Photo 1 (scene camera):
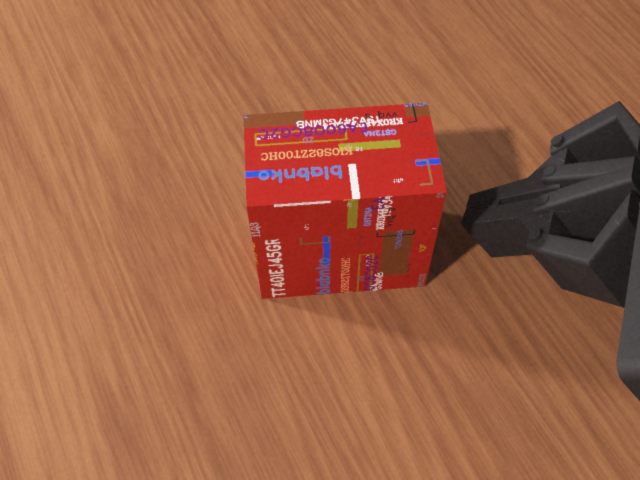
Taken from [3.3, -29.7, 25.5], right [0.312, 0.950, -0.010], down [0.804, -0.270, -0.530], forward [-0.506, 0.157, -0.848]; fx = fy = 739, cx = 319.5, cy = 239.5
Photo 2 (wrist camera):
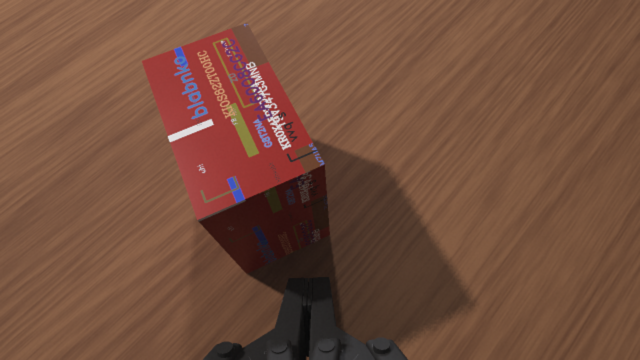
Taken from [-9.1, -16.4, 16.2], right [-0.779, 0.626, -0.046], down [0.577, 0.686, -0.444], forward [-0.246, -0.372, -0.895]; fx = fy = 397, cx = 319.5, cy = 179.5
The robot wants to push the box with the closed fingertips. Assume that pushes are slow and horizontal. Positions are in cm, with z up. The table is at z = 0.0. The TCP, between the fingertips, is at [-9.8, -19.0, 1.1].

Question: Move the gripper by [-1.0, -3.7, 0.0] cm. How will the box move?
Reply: It slides along with almost no turn.
